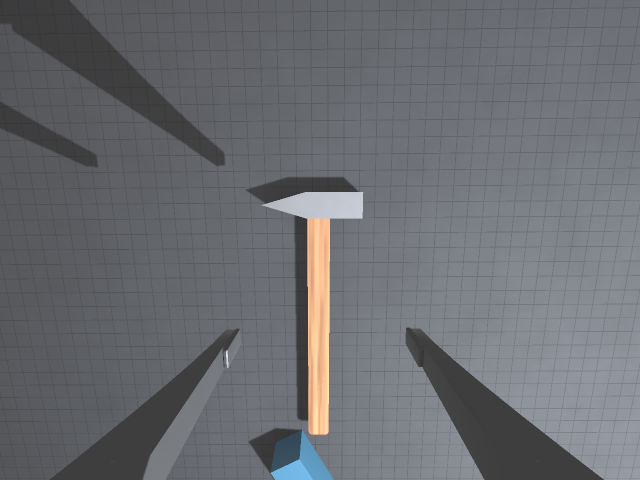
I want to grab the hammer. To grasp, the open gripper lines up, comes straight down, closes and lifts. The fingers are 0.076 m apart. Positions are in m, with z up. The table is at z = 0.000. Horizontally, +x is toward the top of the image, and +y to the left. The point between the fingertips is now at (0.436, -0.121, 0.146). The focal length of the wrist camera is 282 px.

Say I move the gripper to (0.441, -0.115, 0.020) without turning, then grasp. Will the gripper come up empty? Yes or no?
Yes
